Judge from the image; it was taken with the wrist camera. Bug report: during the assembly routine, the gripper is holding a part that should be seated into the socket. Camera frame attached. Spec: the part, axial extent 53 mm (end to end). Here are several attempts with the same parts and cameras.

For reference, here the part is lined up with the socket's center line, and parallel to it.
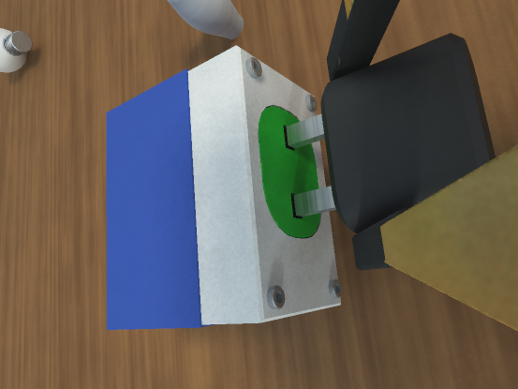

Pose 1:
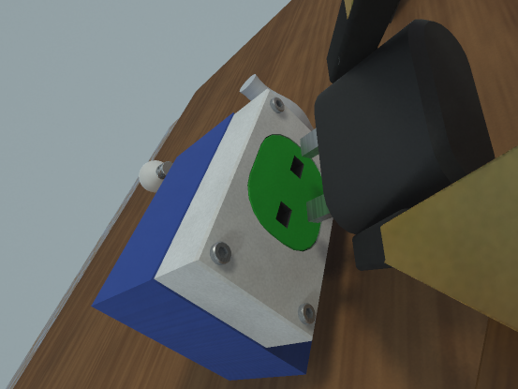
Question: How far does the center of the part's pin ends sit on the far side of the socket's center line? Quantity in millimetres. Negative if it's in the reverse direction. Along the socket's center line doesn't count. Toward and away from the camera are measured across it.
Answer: 0

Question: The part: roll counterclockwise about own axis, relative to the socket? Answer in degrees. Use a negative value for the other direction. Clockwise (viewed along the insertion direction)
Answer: 27.2

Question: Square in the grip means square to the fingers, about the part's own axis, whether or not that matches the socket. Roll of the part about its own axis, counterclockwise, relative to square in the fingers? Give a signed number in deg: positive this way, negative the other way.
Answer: -5.1
